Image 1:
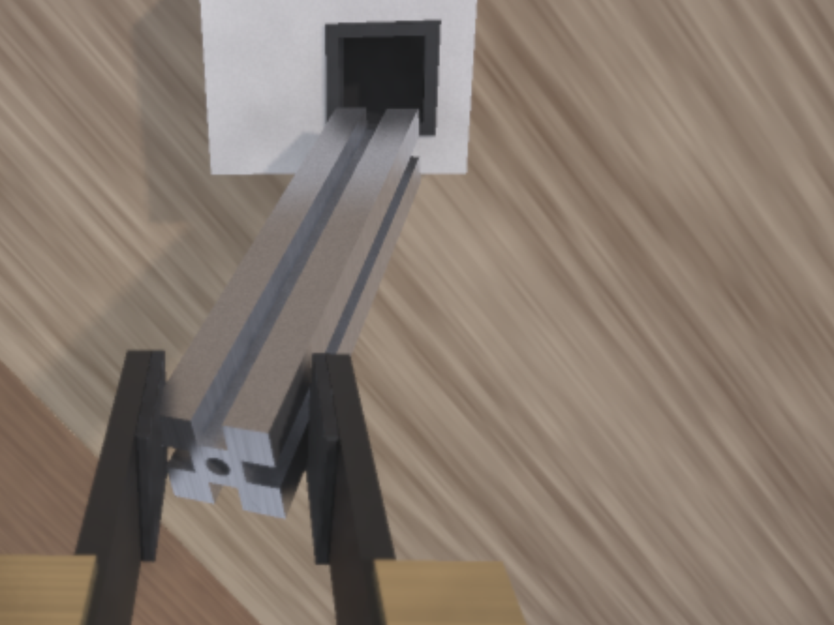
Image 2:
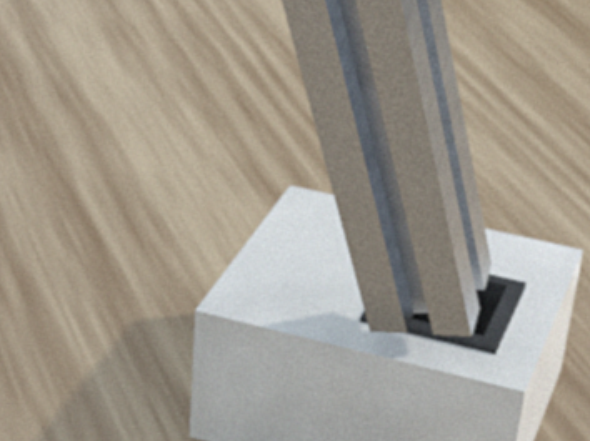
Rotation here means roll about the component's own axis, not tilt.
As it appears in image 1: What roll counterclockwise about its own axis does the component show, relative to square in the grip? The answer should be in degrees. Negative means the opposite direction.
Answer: 10.8
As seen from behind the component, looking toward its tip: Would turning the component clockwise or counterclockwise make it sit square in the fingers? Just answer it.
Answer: Clockwise
